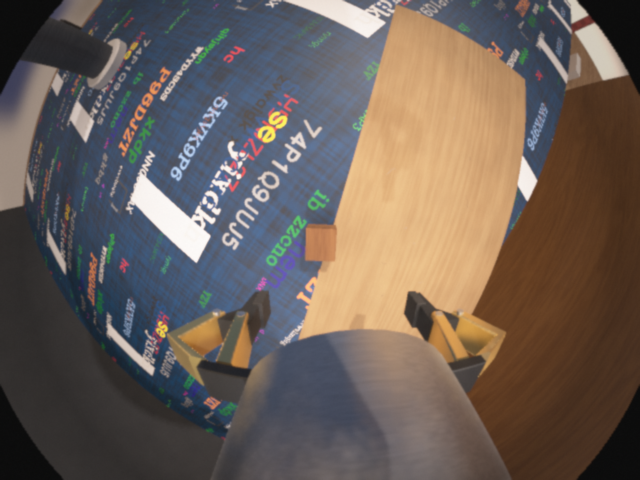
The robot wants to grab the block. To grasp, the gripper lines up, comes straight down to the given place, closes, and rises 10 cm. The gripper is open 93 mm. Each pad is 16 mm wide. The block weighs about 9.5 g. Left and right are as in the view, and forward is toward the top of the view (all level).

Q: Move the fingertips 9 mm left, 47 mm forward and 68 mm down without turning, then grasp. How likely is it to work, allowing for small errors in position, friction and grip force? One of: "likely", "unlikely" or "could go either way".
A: could go either way
